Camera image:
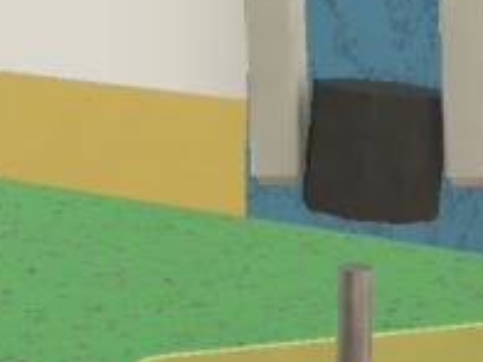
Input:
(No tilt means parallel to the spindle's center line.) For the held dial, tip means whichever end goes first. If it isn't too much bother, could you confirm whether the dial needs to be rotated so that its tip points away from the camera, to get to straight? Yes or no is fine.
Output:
Yes
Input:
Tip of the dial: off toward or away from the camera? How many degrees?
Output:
Toward, 2°
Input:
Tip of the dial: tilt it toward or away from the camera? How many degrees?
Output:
Away, 2°
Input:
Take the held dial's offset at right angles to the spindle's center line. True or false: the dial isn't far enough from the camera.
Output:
False
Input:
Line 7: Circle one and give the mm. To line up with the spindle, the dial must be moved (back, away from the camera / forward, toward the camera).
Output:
Forward, toward the camera, 3.6 mm
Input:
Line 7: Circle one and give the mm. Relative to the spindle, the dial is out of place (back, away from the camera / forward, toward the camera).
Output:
Back, away from the camera, 3.6 mm
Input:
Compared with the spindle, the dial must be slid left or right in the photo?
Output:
Left
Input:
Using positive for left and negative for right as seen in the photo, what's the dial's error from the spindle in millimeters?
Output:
-2.1 mm
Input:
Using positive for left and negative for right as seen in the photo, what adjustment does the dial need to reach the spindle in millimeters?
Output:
+2.1 mm
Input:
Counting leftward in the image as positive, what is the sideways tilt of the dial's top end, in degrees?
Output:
-5°
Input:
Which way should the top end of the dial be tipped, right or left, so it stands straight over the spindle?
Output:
It should be tipped left.
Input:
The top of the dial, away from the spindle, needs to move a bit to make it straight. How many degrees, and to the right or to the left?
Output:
5° to the left
